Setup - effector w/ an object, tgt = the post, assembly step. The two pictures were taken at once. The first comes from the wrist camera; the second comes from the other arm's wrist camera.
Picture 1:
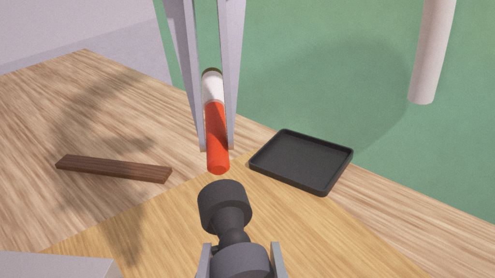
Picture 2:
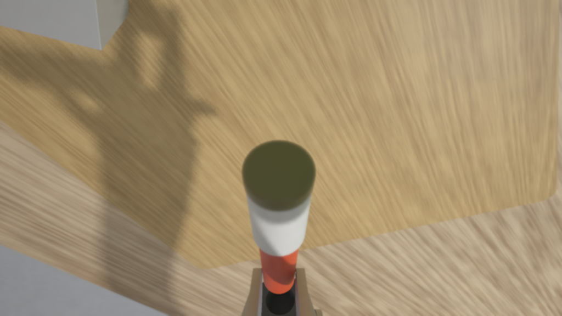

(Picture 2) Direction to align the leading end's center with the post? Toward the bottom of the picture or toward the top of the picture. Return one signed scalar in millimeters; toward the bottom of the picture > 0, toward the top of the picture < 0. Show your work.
Leading end at [280, 299], post at [278, 279]
Gap along the axis ≈ 19.0 mm
Pushed straight on, it lands at [280, 289]
Its miss has a component of 10.3 px toward the bottom of the picture
Scale that way ≈ 2.63 px/mm
Offset = 10.3 / 2.63 = 3.9 mm
Answer: -3.9
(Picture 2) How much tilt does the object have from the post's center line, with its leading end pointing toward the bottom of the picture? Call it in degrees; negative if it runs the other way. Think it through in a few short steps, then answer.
Leading end at [280, 299]
10 mm back along its center line: [283, 307]
If it were straight, that would be at [280, 304]
The difference has a component of 3.5 px toward the bottom of the picture
At about 2.34 px/mm, that's 3.5 / 2.34 = 1.5 mm
Its rear end leans asin(1.5 / 10) = 9° that way, so its leading end points toward the top of the picture
Answer: -9
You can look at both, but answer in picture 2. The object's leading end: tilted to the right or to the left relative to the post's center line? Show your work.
Leading end at [280, 299]
10 mm back along its center line: [283, 307]
If it were straight, that would be at [280, 304]
The difference has a component of 3.0 px to the right
At about 2.21 px/mm, that's 3.0 / 2.21 = 1.4 mm
Its rear end leans asin(1.4 / 10) = 8° that way, so its leading end points to the left
Answer: Left
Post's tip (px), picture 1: [218, 170]
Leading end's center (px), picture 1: [221, 196]
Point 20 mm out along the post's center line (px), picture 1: [220, 203]
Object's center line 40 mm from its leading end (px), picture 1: [241, 273]
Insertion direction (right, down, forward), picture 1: [-0.11, -0.71, 0.69]
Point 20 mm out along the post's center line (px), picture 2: [278, 290]
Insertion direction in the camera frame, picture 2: [0.00, -0.54, -0.84]
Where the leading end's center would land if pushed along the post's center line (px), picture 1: [219, 165]
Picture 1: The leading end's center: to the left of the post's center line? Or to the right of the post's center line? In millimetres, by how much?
Right, 0.5 mm
